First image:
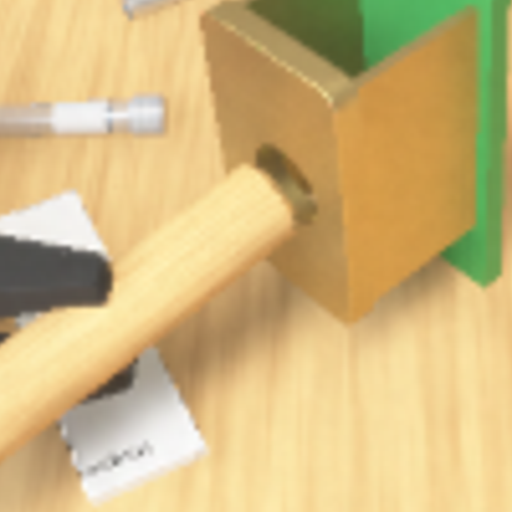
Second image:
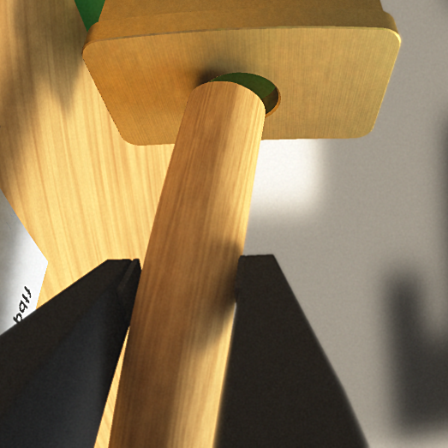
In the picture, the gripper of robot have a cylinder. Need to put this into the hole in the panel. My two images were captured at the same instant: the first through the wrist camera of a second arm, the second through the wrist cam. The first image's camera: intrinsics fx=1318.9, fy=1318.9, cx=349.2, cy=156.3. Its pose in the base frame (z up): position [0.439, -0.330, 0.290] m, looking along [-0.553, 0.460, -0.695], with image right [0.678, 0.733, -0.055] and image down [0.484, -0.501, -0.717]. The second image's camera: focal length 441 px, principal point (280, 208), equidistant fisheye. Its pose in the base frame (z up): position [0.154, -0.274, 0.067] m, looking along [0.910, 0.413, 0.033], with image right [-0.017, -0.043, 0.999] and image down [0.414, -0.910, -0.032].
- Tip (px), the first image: (273, 195)
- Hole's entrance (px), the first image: (286, 184)
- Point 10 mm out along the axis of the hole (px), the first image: (255, 205)
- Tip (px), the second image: (227, 103)
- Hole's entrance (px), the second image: (239, 99)
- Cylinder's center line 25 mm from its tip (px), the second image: (209, 179)
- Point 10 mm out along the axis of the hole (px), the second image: (239, 128)
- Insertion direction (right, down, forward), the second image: [-0.04, -0.91, 0.41]
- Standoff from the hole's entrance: 2.6 mm
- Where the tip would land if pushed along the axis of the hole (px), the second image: (227, 95)
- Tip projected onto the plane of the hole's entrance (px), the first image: (281, 189)
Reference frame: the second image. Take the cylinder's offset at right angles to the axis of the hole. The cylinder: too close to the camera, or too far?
Too close
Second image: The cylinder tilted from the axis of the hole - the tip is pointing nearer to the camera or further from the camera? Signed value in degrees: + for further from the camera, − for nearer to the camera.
2
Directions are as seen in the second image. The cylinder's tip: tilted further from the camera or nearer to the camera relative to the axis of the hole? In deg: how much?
2° further
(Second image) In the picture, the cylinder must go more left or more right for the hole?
More right
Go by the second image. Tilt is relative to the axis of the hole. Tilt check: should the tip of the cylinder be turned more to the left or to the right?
left
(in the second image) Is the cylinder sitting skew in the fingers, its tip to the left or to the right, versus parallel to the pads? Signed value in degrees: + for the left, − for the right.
-8
